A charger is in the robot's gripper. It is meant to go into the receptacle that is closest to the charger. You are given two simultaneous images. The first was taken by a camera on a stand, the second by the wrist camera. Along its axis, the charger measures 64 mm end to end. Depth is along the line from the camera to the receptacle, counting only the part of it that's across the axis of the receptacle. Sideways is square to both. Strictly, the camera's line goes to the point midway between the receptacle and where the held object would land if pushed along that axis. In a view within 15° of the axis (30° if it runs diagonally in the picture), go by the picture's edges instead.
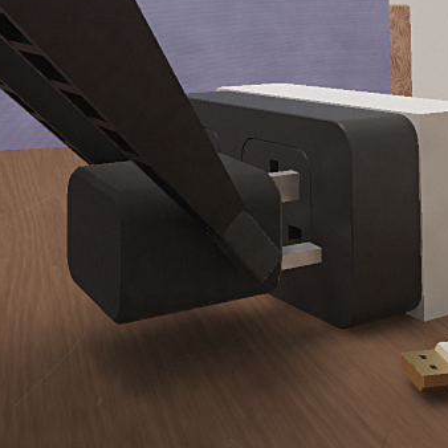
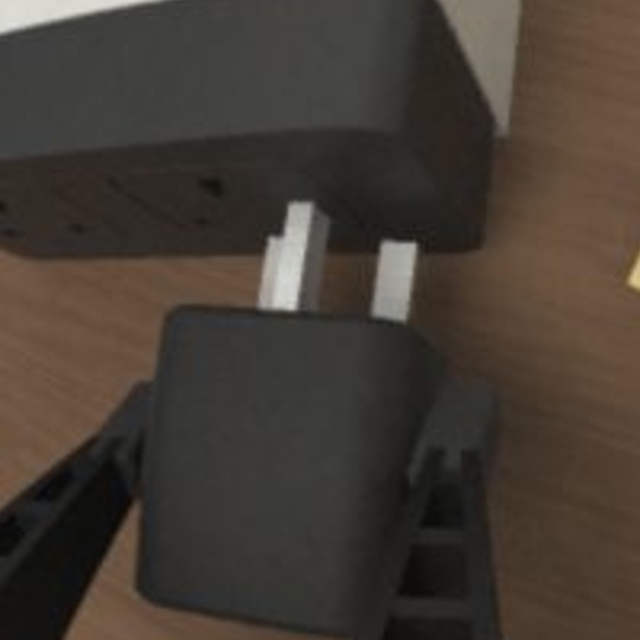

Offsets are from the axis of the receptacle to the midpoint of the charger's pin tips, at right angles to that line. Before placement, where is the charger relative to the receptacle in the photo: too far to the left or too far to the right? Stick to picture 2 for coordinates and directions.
It's too far to the right.
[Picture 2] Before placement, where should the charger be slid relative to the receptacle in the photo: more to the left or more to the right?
It should be slid more to the left.
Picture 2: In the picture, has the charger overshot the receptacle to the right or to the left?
It has overshot to the right.
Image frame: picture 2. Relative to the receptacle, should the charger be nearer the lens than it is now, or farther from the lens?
Farther
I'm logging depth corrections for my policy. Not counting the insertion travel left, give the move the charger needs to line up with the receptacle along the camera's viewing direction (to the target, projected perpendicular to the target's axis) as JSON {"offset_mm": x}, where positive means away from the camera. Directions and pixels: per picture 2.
{"offset_mm": 9}
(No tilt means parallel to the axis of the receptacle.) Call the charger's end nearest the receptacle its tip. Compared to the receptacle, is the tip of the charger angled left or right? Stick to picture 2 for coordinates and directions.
Right.
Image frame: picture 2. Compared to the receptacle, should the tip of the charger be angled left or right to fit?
Left.
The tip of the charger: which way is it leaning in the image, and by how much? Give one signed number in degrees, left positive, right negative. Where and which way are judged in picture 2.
-1.7°
